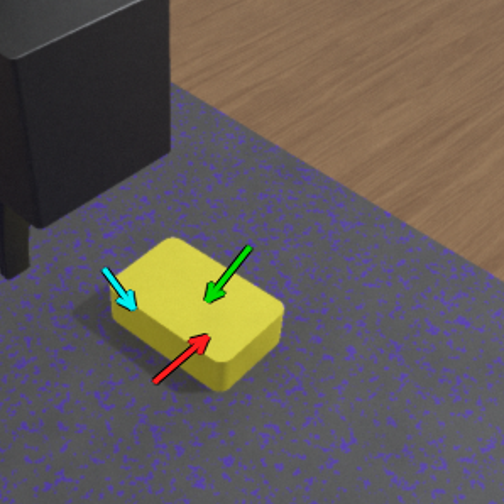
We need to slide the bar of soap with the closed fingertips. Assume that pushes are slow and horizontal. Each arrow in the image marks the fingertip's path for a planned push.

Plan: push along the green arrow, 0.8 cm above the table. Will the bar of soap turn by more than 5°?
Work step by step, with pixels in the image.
The push goes from (248, 248) to (208, 299).
In the image, it goes mostly down.
The center of mass is at (195, 311). Projected to the push's height, it's at (195, 317).
The push's line passes through the center of mass.
Pushing down, through the center of mass, slides it with almost no turn.
Answer: No
